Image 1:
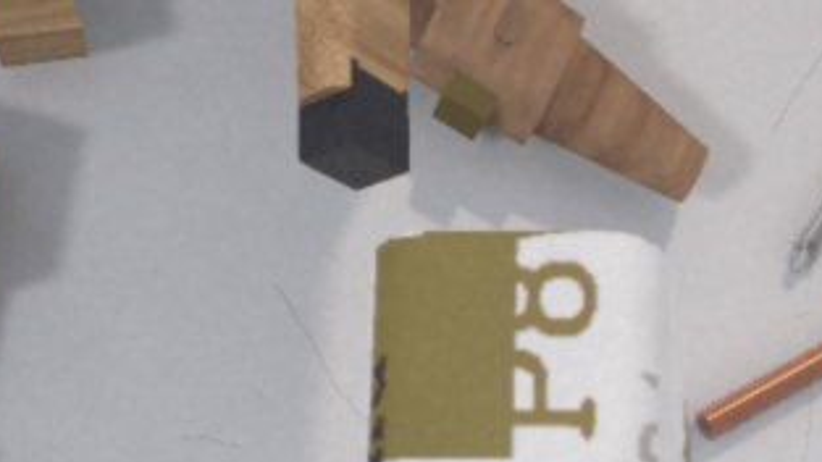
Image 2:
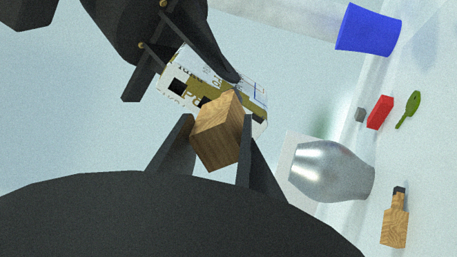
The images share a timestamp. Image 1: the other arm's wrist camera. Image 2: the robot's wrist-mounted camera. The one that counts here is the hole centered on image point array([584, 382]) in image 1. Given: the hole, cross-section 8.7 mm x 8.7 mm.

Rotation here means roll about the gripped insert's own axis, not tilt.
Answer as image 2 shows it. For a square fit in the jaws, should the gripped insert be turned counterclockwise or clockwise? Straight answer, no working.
clockwise

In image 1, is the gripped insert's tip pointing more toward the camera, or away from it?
toward
